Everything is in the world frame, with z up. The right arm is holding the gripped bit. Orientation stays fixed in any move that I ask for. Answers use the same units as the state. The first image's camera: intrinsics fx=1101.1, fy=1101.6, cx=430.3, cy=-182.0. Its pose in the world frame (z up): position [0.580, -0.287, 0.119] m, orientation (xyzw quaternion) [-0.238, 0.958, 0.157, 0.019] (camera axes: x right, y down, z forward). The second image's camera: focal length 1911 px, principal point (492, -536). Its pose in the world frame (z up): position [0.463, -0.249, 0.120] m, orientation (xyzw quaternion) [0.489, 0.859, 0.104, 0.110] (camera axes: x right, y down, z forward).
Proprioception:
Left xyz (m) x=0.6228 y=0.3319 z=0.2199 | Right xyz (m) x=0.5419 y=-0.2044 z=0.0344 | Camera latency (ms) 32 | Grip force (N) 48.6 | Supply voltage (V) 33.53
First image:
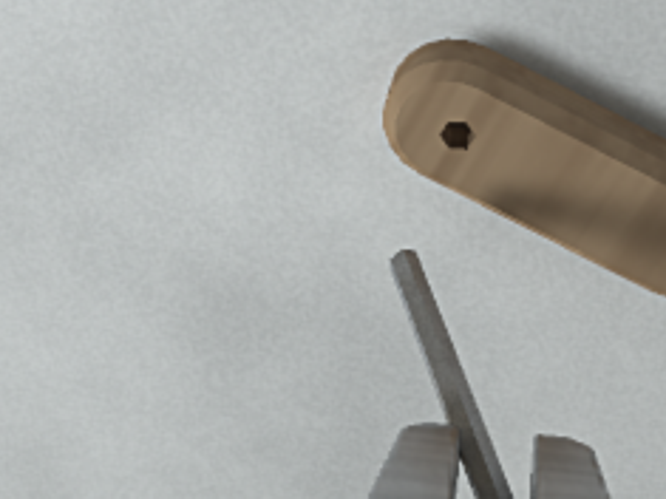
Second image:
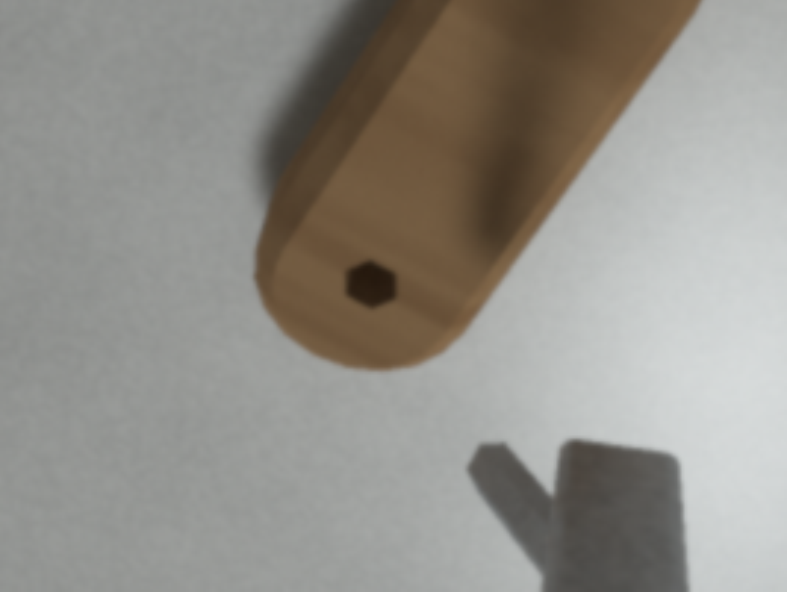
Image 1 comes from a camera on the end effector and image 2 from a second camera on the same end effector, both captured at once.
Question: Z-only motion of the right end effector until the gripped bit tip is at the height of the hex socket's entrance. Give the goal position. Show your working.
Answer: Now at x=0.5419 y=-0.2044 z=0.0344
Move by x=0.0000 y=0.0000 z=-0.0097
x: 0.5419 + 0.0000 = 0.5419
y: -0.2044 + 0.0000 = -0.2044
z: 0.0344 - 0.0097 = 0.0247
Answer: x=0.5419 y=-0.2044 z=0.0247
